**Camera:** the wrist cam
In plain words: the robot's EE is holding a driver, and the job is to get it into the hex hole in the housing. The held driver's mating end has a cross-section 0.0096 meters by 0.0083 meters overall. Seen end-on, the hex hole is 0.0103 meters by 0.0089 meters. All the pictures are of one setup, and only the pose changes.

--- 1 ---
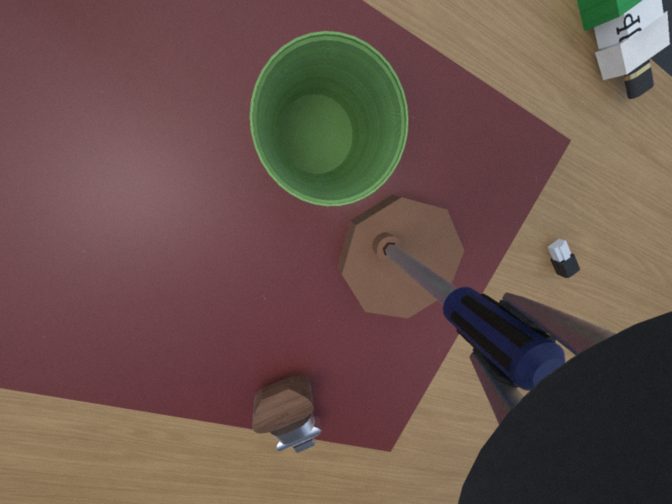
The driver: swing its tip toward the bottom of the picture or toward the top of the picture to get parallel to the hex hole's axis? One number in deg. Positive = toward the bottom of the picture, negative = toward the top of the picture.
0
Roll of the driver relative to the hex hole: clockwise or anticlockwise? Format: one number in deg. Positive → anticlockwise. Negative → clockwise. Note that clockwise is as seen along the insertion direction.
0
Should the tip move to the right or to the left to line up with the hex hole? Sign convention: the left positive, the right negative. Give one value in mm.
0.2

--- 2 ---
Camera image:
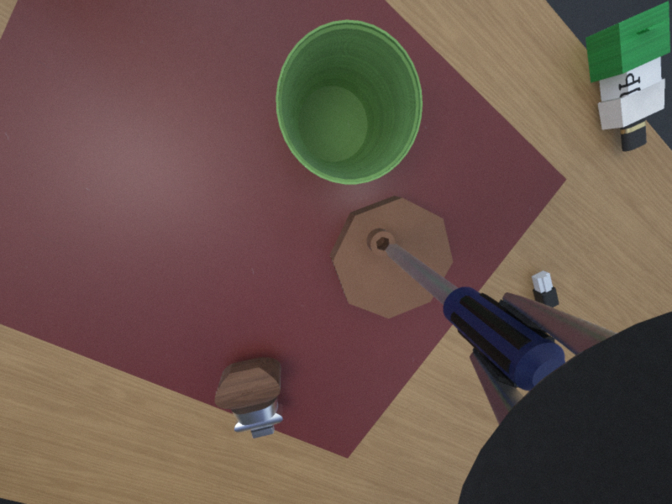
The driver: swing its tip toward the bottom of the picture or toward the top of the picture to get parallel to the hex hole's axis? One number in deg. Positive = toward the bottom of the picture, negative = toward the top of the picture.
2
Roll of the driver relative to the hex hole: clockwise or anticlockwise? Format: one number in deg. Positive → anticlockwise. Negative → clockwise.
15
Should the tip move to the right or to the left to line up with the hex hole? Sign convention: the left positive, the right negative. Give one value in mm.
2.6

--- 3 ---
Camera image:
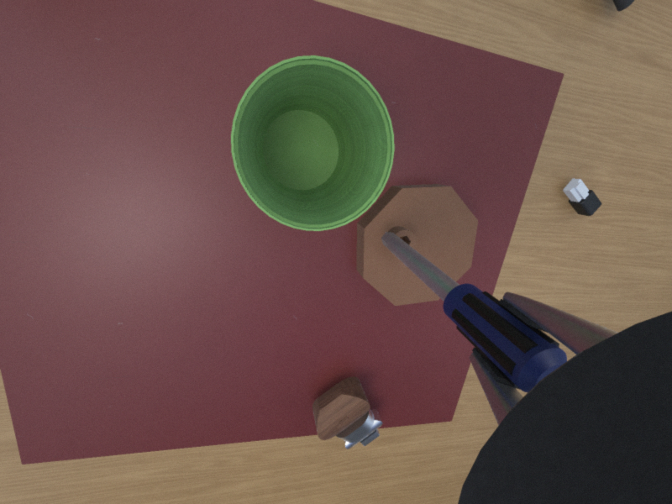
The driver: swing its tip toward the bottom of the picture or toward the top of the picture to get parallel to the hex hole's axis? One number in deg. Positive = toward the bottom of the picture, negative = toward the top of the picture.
4
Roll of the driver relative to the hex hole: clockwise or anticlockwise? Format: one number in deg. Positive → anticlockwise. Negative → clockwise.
-16
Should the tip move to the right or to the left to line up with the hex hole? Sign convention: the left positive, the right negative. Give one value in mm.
-11.7
